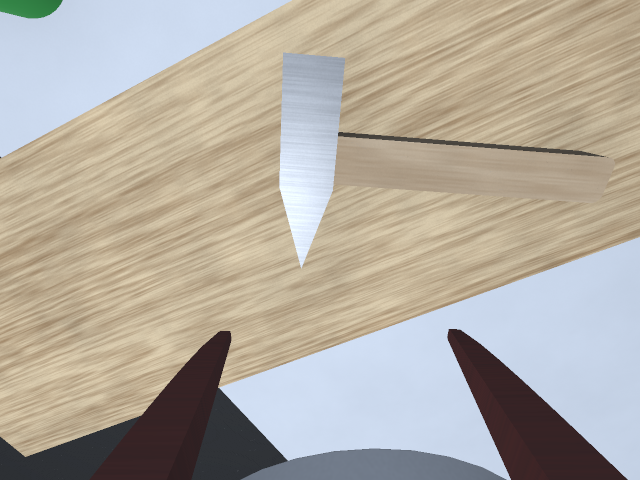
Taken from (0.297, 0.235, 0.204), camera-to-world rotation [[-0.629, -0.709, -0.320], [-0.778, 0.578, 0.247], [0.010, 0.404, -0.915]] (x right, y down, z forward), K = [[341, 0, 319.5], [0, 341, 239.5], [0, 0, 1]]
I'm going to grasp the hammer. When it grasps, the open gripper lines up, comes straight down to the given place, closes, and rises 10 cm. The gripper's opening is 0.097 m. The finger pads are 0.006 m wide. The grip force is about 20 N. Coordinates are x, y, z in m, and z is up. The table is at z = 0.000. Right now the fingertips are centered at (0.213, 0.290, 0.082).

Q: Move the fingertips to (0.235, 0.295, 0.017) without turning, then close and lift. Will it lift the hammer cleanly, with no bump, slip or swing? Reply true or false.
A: false

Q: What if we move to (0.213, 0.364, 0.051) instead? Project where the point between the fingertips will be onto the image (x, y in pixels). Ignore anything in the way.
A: (235, 363)

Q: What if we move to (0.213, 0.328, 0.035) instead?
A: (284, 315)

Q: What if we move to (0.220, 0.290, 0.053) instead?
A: (327, 289)

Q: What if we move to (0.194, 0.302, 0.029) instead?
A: (336, 307)
